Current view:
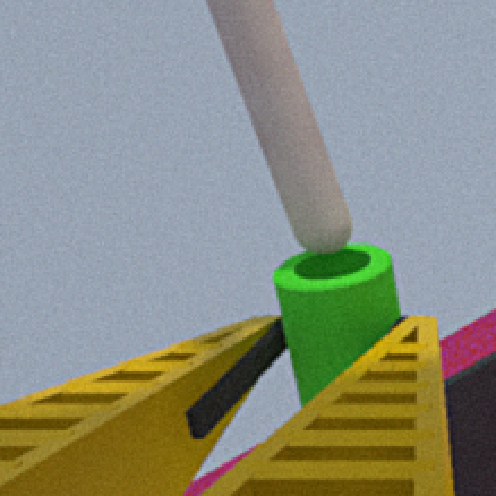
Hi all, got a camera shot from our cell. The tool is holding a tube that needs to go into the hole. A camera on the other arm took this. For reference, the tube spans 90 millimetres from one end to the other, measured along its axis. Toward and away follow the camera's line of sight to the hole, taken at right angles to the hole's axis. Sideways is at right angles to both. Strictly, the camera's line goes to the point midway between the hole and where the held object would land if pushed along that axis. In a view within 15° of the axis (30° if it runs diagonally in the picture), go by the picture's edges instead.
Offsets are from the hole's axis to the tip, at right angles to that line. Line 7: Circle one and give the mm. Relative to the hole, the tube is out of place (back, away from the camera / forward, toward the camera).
Back, away from the camera, 3.5 mm
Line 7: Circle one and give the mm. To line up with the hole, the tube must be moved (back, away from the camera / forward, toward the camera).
Forward, toward the camera, 3.5 mm
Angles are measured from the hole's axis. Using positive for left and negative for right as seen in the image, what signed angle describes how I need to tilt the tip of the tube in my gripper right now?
9°
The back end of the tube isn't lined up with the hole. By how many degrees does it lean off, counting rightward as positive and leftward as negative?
-9°
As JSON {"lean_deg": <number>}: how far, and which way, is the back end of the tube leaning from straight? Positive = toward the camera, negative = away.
{"lean_deg": -16}
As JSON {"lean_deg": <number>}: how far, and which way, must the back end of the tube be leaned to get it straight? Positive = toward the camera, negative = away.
{"lean_deg": 16}
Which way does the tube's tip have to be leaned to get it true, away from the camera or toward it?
Away
